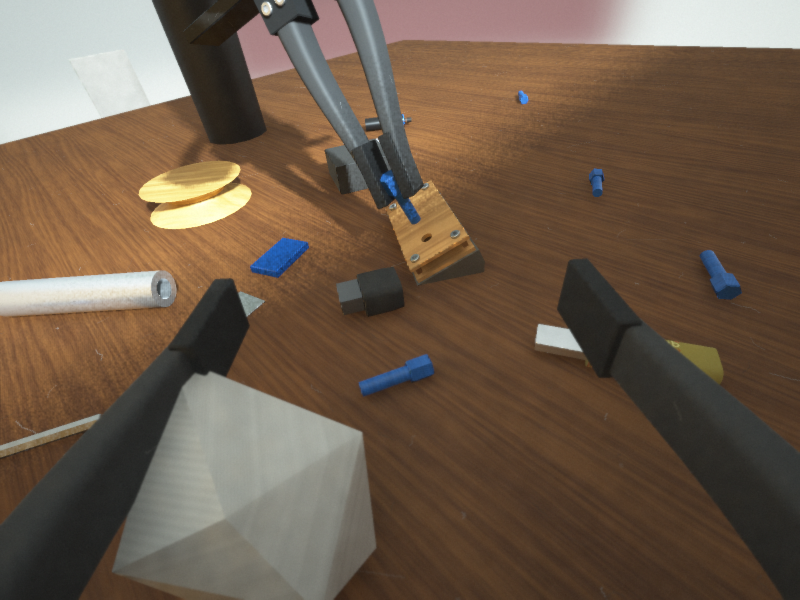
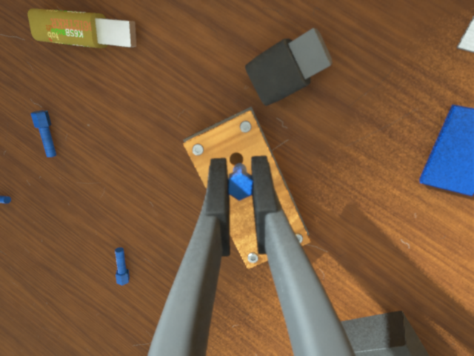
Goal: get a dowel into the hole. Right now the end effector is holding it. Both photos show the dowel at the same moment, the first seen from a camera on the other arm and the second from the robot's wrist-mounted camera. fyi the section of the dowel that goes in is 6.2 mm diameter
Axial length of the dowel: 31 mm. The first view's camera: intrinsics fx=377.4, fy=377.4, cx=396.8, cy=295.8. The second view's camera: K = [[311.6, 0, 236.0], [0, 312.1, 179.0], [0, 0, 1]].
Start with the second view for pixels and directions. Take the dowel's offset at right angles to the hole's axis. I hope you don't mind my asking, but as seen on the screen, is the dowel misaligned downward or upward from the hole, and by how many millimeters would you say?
Downward, 2.8 mm
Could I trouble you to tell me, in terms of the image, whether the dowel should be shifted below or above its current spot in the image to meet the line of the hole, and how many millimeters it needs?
Above, 2.8 mm
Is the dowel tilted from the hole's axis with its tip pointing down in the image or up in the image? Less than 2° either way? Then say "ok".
ok
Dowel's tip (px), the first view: [415, 220]
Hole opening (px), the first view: [426, 237]
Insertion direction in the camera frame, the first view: [0.49, 0.60, 0.63]
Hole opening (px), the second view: [236, 159]
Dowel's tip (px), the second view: [239, 169]
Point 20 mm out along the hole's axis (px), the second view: [236, 167]
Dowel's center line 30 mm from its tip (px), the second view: [240, 186]
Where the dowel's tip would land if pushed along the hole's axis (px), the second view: [239, 165]
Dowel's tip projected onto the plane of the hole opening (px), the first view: [424, 235]
